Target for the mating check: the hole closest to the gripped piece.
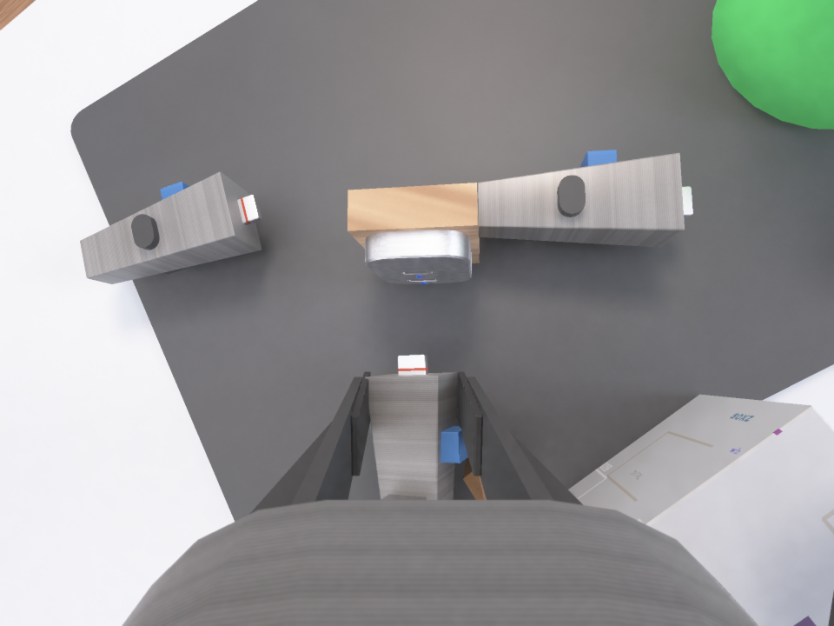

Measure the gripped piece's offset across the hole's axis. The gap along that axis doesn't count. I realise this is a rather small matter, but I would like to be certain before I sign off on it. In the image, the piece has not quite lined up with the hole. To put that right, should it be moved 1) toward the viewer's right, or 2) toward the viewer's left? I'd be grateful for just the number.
1

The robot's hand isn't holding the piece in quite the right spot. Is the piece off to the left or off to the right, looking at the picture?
It's off to the left.

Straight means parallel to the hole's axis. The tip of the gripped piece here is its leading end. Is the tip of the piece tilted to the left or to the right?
The tip is tilted to the left.

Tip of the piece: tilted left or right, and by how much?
Left by 2.2°
